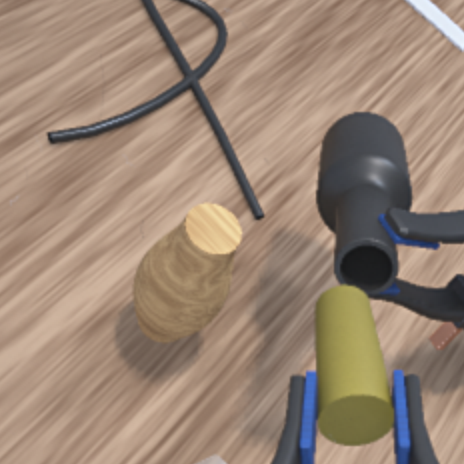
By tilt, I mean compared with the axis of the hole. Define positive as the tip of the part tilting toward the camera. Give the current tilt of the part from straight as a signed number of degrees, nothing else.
5

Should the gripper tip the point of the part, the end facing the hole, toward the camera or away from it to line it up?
Away from it

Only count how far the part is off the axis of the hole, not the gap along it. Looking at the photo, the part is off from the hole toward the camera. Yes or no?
Yes

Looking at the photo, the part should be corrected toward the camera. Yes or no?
No

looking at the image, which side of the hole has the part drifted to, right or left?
left

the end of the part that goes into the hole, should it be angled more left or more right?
right
